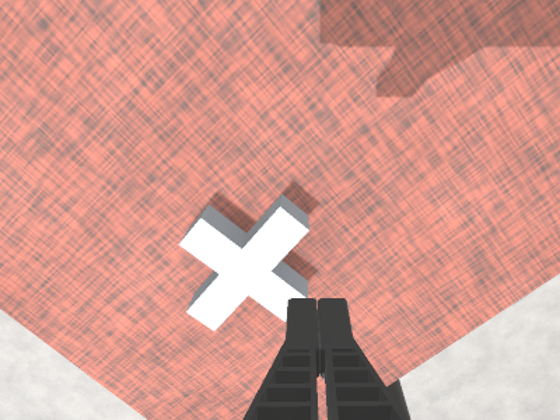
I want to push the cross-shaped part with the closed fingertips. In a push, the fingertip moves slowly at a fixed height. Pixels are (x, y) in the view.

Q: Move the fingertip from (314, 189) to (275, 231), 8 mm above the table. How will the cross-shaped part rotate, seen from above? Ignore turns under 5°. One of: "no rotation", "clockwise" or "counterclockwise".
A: no rotation
